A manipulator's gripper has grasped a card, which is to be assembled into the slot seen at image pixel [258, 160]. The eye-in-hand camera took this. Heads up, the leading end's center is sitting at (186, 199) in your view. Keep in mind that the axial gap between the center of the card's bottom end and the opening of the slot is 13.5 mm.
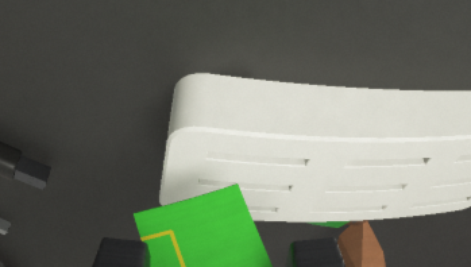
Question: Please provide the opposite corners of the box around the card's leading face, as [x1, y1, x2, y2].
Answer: [133, 183, 237, 214]
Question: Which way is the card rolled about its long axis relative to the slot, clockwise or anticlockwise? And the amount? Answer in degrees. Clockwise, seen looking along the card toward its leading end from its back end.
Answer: anticlockwise, 9 degrees
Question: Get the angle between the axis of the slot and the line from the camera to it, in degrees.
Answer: 58 degrees
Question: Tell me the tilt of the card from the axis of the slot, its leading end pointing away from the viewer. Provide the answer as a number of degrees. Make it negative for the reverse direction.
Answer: -18
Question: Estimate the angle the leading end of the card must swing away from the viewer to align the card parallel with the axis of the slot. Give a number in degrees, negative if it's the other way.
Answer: 18
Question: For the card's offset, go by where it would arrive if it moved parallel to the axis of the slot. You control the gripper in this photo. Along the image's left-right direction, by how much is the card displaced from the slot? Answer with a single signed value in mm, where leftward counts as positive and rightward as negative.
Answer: +16 mm
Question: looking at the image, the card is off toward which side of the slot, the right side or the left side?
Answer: the left side
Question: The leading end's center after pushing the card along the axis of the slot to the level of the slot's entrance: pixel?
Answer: (190, 151)
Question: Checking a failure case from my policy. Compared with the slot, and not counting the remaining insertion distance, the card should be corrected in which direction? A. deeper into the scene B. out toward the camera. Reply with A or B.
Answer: A
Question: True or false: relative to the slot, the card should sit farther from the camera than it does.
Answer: True
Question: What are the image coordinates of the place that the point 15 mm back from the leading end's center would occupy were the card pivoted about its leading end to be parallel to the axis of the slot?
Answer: (180, 260)
